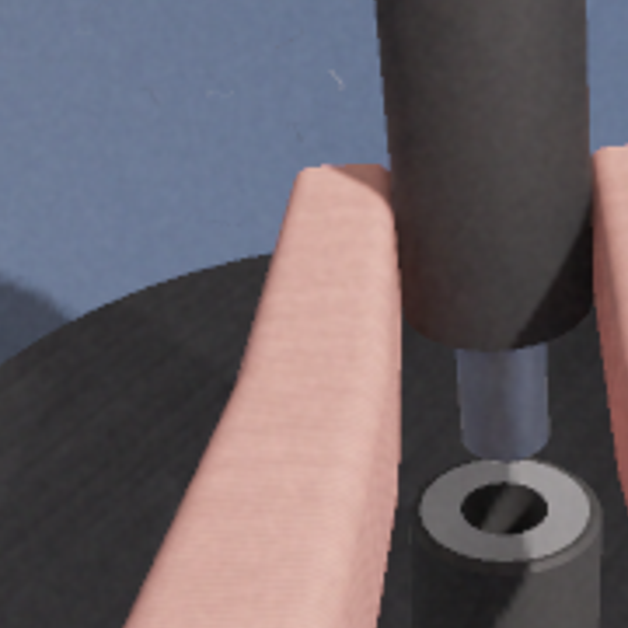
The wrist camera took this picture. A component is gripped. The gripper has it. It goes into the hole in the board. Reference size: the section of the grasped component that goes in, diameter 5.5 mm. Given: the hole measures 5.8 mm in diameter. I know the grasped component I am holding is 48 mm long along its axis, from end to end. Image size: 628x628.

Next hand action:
Swing the component's tail end 2° to the right, pivoting on its bottom. Shift the component 0.2 cm away from the viewer. Then slide it straight in.
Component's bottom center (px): (506, 445)
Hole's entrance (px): (504, 508)
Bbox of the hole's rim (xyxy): [461, 482, 548, 535]
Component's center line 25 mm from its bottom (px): (485, 87)
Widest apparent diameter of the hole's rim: 87 px
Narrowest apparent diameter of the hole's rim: 53 px
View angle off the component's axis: 54°
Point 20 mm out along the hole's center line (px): (502, 244)
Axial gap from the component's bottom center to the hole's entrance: 0.6 cm
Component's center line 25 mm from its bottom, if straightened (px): (504, 84)
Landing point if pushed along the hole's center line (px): (506, 524)
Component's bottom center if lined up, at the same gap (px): (504, 429)
